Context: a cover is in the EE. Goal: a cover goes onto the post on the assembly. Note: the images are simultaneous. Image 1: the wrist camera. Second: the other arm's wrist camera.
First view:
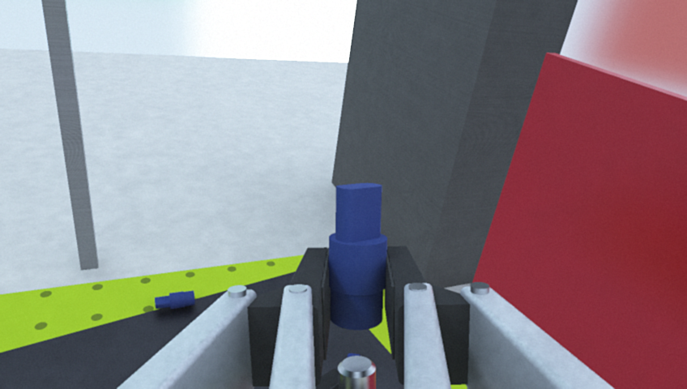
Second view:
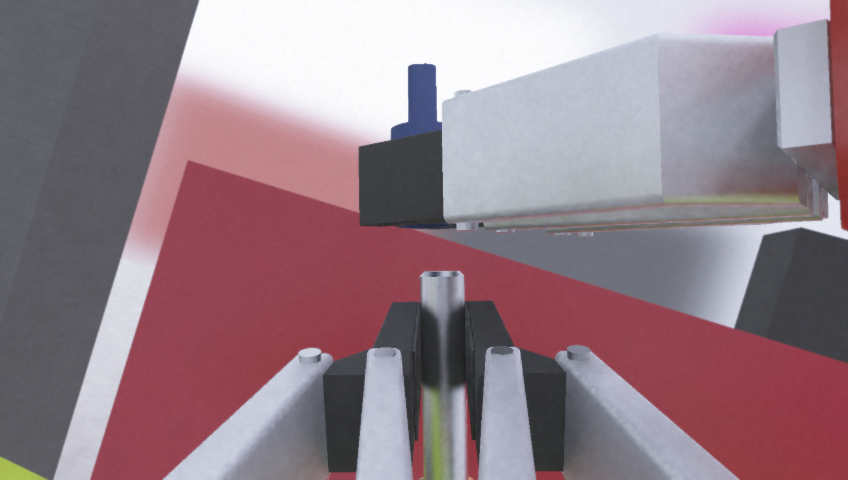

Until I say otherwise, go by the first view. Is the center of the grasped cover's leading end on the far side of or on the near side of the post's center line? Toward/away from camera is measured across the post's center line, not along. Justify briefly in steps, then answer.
The first view: leading end at (356, 318), post at (356, 363)
The second view: leading end at (424, 225), post at (441, 271)
Let g be the gap along the axis, d the offset away from the first view's camera, and s the offset to the right in the first view
s ≈ 0.2 mm
In the first view it looks 13.6 mm out along the axis: 0.86 g + 0.51 d = 13.6
In the second view it looks -4.4 mm across the axis (right is positive): -0.81 d + 0.59 s = -4.4
Solving: g = 12.5 mm, d = 5.6 mm
Final answer: Far side
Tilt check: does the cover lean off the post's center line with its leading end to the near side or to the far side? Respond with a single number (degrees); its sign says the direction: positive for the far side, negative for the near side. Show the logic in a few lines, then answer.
If it were straight, the cover would be seen about 64° from end-on
It's seen about 66° from end-on
Its back end leans 66 - 64 = 2° to the far side, so its leading end points to the near side
Final answer: -2
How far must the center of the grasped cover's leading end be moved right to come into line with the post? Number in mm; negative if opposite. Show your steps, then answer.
Leading end at (356, 318), post at (356, 363)
Gap along the axis ≈ 12.5 mm
Pushed straight on, it lands at (357, 354)
Its miss has a component of 0.5 px right
Scale that way ≈ 3.11 px/mm
Offset = 0.5 / 3.11 = 0.2 mm
Final answer: -0.2
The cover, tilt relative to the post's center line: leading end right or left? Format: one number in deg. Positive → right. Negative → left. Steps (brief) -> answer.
Leading end at (356, 318)
30 mm back along its center line: (358, 228)
If it were straight, that would be at (354, 228)
The difference has a component of 3.8 px right
At about 3.22 px/mm, that's 3.8 / 3.22 = 1.2 mm
Its back end leans asin(1.2 / 30) = 2° that way, so its leading end points left
Final answer: -2
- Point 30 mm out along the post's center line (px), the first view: (354, 273)
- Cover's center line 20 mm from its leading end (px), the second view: (423, 154)
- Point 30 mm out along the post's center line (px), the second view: (439, 160)
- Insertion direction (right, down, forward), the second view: [0.02, 1.00, -0.03]
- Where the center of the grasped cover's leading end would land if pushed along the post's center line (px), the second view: (425, 271)
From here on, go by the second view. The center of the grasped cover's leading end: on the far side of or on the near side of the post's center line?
Far side
